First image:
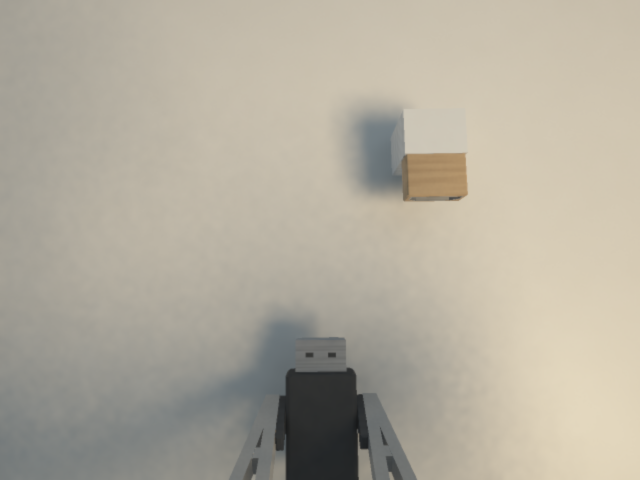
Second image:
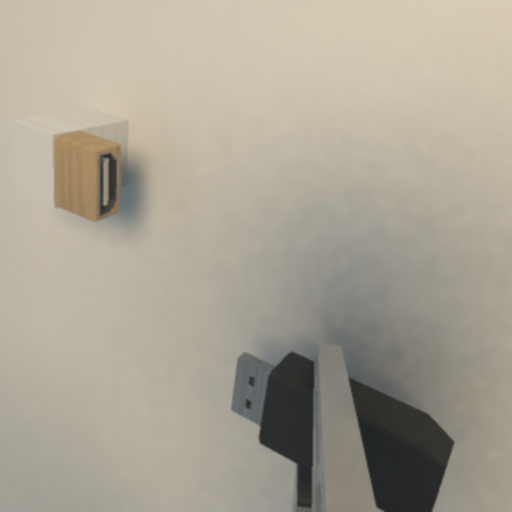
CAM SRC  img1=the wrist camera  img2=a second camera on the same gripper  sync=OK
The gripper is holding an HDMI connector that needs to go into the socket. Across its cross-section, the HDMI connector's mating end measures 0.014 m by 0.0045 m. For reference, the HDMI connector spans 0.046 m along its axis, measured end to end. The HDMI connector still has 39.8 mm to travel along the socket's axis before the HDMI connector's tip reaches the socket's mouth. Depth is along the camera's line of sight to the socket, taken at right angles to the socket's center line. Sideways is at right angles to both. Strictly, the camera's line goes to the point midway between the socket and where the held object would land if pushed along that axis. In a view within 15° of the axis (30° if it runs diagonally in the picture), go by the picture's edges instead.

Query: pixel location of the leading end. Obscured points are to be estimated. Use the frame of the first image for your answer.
(320, 338)
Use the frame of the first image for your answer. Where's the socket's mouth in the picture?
(434, 198)
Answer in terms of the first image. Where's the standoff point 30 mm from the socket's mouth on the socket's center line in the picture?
(439, 301)
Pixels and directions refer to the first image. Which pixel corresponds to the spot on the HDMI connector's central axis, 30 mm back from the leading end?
(321, 450)
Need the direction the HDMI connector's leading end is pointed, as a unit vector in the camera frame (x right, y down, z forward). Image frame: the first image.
[-0.01, -0.99, 0.12]
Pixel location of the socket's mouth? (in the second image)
(108, 183)
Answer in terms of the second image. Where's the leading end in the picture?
(239, 378)
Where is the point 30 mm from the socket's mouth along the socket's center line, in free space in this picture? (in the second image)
(217, 224)
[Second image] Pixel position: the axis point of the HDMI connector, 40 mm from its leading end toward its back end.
(412, 465)
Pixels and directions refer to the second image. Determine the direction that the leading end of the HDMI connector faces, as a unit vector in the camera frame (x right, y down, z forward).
[-0.88, -0.29, 0.37]
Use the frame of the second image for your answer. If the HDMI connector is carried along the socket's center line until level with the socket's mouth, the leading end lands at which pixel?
(105, 312)
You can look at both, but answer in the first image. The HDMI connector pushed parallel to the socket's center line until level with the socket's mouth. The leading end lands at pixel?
(318, 200)
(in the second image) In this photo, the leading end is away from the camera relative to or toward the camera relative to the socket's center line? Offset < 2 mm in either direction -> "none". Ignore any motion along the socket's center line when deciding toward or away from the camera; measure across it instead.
Away
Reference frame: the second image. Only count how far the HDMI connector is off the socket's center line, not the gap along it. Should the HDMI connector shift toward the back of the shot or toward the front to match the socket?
Toward the front
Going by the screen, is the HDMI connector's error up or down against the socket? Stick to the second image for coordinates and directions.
The error is down on the screen.
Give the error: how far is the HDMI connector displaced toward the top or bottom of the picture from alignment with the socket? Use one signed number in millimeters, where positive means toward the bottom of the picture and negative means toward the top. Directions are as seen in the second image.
+27 mm
